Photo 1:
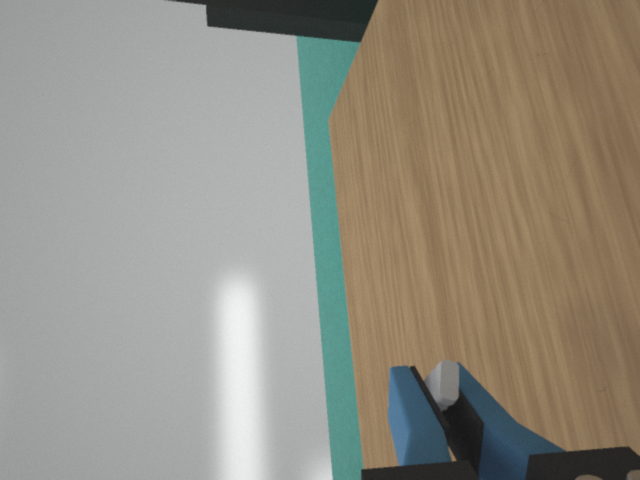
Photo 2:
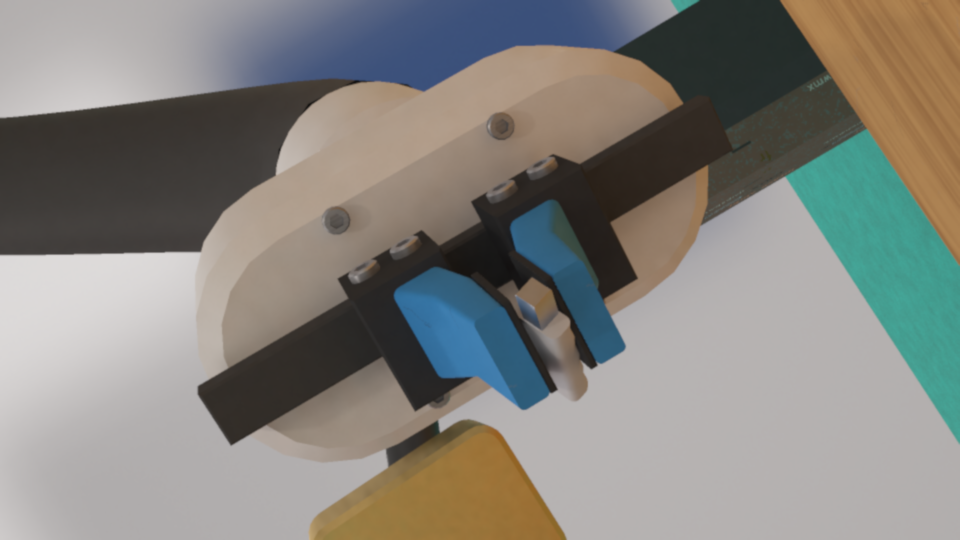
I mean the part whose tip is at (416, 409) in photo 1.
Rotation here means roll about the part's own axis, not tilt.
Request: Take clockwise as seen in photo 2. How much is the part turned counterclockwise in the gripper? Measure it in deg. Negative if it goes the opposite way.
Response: +19

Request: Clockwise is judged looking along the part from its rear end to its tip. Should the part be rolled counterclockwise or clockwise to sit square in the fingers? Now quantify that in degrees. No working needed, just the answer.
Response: Counterclockwise, 19 degrees
